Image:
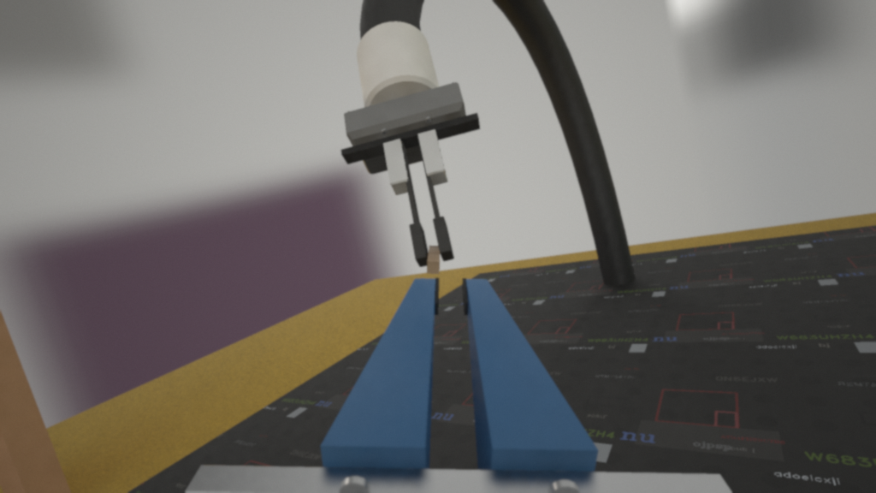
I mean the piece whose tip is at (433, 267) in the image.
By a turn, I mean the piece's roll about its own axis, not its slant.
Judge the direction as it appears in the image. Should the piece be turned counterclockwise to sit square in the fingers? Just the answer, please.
Yes
